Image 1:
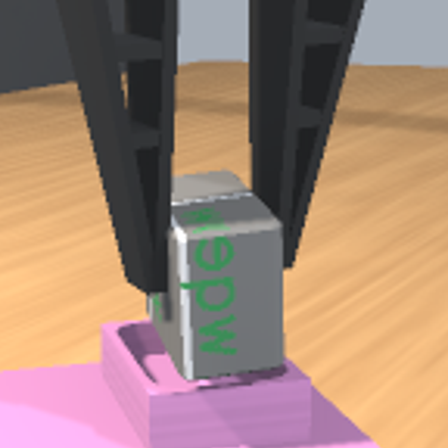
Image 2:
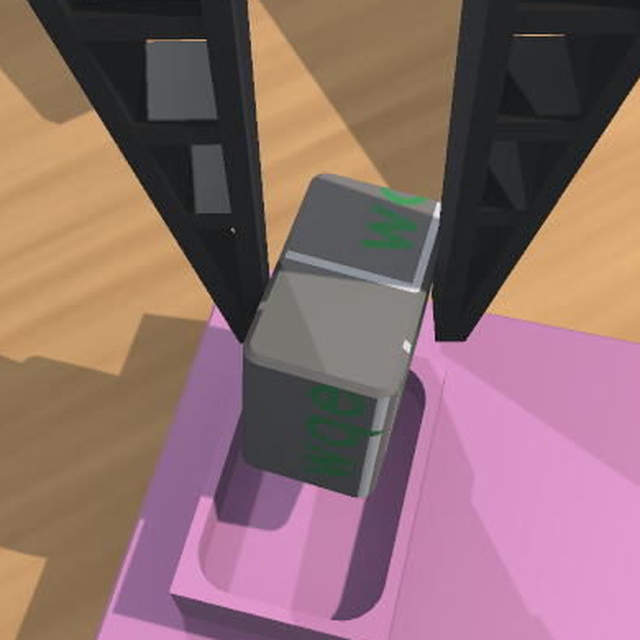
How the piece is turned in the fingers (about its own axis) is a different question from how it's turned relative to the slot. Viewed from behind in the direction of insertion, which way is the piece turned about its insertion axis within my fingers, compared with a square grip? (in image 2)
Clockwise
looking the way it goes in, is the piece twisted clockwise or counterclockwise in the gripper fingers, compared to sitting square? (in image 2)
clockwise
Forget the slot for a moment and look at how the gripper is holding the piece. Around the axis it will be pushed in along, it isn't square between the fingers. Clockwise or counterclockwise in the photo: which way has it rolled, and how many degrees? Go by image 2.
clockwise, 16 degrees
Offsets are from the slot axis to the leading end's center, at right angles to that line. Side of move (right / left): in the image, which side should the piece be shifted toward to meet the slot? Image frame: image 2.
Left
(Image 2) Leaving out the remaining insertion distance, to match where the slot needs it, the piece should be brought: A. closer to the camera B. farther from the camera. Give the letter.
A
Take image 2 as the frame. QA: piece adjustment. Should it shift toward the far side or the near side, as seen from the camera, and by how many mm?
Near side, 8 mm
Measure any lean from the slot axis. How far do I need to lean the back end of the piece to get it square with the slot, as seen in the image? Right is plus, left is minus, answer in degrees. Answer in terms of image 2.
-6°
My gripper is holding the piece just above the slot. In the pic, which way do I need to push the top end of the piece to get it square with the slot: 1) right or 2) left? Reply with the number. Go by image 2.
2
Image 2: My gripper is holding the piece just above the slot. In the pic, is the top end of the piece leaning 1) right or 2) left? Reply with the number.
1
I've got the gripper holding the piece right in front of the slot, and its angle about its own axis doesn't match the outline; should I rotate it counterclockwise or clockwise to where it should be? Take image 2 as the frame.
Rotate it 2° counterclockwise.
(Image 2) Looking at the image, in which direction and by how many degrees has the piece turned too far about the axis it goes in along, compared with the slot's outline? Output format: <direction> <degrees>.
clockwise 2
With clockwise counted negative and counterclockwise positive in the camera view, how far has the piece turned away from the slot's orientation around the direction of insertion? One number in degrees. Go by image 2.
-2°
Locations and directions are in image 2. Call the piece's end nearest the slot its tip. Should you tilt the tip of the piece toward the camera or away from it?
away
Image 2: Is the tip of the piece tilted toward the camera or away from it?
toward
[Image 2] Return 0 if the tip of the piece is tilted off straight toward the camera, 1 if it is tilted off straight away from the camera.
0
